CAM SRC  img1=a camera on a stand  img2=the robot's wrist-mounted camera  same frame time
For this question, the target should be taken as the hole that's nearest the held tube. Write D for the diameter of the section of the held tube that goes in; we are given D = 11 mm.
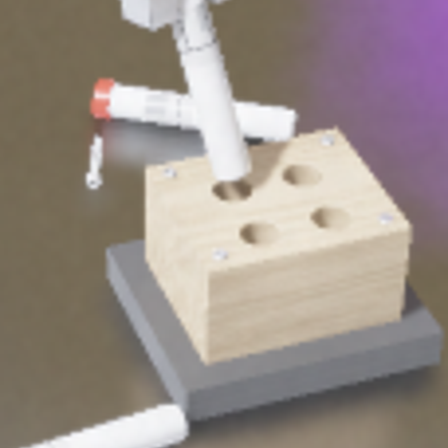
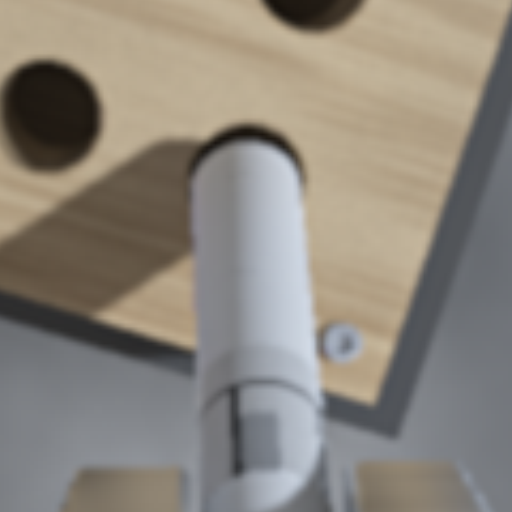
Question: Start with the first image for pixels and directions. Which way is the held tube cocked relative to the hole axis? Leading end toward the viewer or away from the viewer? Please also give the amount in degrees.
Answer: toward, 21 degrees

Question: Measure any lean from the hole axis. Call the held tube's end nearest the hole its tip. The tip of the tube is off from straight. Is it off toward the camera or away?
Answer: toward

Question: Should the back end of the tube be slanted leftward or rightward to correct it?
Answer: It should be slanted rightward.

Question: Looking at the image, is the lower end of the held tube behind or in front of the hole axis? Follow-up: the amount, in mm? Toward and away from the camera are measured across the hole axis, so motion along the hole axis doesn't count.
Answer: 0 mm
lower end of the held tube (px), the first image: (234, 175)
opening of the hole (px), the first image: (232, 189)
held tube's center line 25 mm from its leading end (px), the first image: (211, 93)
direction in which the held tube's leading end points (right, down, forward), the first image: [0.30, 0.90, 0.33]
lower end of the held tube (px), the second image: (245, 183)
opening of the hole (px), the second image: (246, 180)
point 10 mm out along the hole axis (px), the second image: (249, 191)
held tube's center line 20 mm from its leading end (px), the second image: (252, 299)
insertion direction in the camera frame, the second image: [0.01, -0.25, 0.97]
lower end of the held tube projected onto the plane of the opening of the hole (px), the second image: (243, 178)
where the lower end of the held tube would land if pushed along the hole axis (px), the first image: (233, 189)
